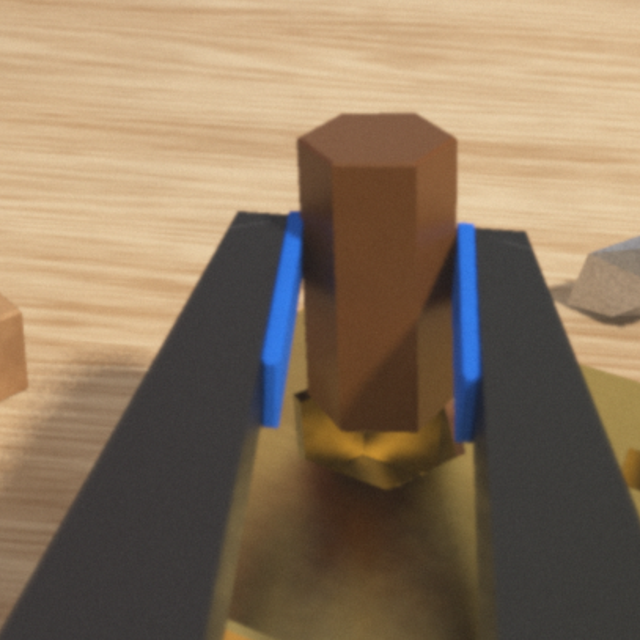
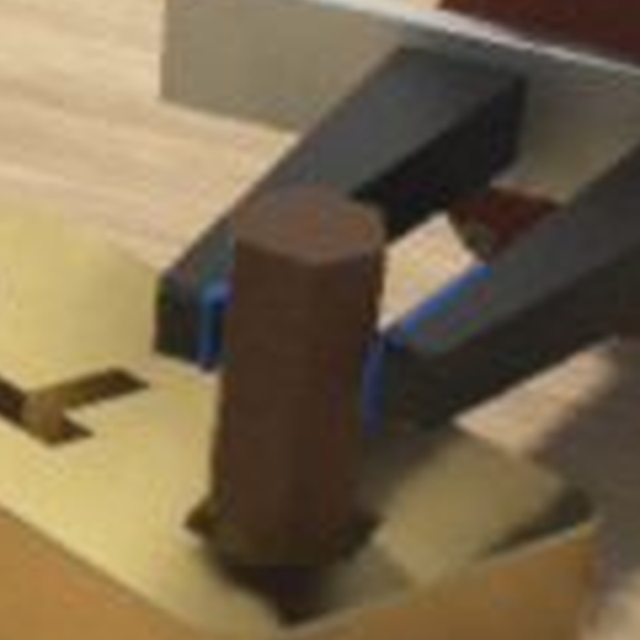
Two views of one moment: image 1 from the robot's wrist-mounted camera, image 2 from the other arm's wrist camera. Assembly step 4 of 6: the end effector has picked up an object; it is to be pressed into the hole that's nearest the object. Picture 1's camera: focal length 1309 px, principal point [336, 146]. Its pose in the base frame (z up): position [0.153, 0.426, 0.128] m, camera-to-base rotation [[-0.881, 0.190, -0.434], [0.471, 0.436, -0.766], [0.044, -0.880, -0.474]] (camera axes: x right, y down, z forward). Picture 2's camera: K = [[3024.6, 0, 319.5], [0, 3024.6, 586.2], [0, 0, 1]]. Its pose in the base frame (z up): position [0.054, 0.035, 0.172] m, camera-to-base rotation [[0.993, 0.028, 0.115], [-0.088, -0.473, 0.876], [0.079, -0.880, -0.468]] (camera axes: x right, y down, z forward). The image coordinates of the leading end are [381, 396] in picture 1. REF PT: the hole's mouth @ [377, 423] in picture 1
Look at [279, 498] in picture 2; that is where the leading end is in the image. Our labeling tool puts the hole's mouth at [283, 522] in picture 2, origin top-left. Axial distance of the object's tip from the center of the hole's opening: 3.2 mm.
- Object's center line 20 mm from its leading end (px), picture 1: [378, 245]
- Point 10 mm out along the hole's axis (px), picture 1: [382, 355]
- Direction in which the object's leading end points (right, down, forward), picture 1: [0.03, 0.93, 0.38]
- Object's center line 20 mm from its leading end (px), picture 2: [297, 337]
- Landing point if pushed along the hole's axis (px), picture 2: [276, 525]
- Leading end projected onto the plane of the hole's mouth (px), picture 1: [380, 418]

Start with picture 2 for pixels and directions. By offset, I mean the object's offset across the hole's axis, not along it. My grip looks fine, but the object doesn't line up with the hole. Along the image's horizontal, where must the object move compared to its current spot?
To the right of it.

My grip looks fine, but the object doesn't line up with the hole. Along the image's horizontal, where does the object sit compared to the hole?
To the left of it.

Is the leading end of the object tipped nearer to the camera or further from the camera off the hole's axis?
Further

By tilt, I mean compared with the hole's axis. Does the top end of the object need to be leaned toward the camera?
No

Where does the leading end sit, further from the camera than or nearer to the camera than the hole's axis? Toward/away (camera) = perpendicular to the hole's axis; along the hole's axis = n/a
Nearer

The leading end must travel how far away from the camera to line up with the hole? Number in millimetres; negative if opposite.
+1

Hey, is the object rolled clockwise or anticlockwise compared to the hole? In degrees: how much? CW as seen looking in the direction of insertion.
22° anticlockwise

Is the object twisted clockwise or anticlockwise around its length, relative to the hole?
Anticlockwise

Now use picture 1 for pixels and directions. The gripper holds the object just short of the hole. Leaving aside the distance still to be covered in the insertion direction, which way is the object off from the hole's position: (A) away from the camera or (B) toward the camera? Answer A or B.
A
